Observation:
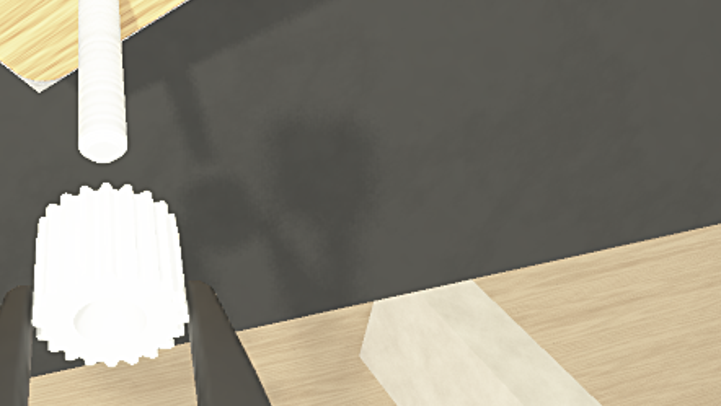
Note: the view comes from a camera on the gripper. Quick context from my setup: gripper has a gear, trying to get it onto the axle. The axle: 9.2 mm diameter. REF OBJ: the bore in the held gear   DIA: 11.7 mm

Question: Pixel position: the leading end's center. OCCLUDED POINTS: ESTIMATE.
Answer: (107, 232)
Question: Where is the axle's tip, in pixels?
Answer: (103, 152)
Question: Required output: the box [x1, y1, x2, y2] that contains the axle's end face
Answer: [87, 141, 119, 162]
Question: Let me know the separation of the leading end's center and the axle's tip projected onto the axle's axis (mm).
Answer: 15.8 mm
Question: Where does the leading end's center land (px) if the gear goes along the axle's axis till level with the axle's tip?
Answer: (105, 162)
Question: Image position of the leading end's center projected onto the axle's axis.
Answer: (105, 222)
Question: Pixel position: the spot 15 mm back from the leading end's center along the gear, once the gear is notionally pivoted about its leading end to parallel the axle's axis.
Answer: (110, 310)
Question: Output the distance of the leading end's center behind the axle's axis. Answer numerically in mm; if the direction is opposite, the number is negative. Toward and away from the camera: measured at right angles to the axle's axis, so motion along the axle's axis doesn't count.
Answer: +3.0
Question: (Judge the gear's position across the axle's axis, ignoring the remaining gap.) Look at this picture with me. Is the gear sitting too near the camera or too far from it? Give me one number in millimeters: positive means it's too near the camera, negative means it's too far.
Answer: -3.0 mm
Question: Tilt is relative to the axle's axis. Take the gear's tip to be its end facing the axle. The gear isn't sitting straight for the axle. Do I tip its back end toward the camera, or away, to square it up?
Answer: Away
